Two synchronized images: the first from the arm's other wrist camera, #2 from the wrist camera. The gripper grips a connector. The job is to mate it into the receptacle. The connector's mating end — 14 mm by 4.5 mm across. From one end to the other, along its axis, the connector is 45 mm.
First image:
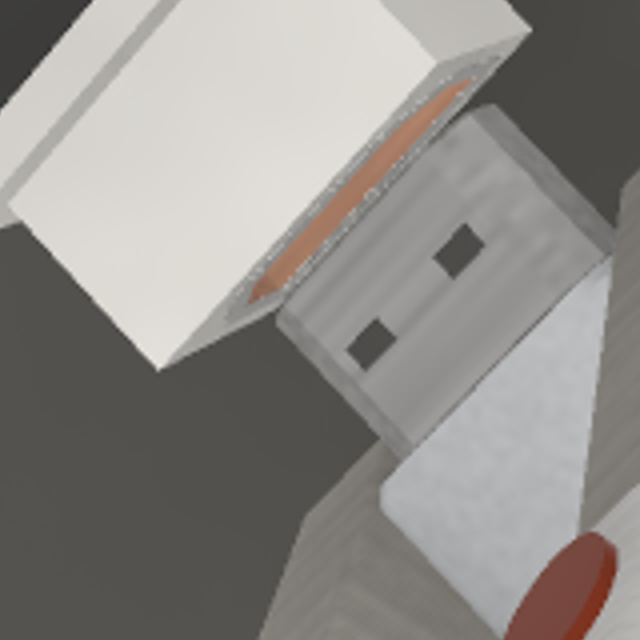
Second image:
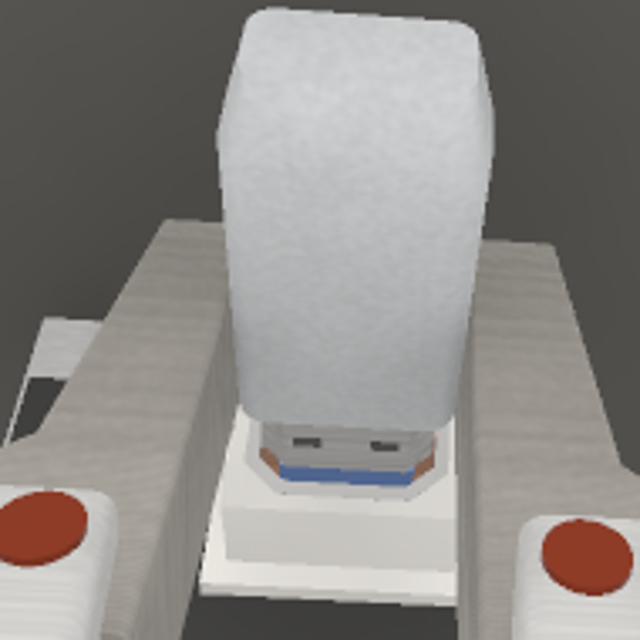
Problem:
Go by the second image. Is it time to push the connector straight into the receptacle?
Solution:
Yes. It's lined up and straight, so push it straight in.
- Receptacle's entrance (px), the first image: (350, 196)
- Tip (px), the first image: (372, 215)
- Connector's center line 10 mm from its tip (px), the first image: (525, 379)
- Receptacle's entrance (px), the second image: (347, 455)
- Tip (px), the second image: (347, 445)
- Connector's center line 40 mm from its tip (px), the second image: (358, 112)
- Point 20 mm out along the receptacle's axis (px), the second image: (352, 318)
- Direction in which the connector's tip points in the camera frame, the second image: [-0.09, 0.72, 0.69]
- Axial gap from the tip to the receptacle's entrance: 1.3 mm
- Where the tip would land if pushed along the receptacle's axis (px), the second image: (347, 453)
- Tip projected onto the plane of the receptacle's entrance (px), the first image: (352, 194)
